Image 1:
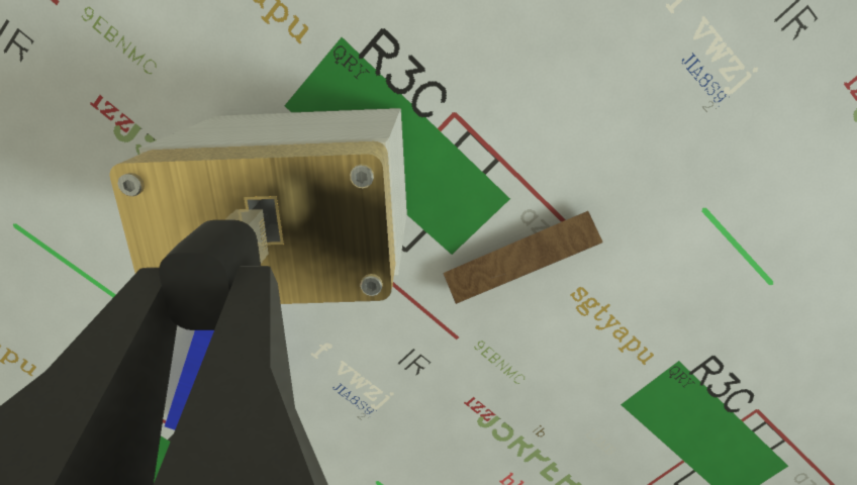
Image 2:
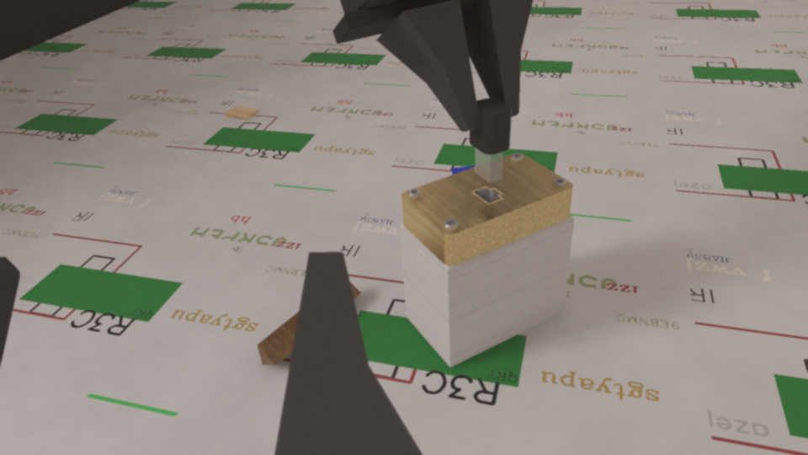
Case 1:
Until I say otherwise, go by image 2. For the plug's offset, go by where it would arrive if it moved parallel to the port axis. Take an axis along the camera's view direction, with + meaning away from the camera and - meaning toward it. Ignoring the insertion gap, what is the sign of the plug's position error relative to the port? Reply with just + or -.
-
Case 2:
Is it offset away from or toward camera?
Toward
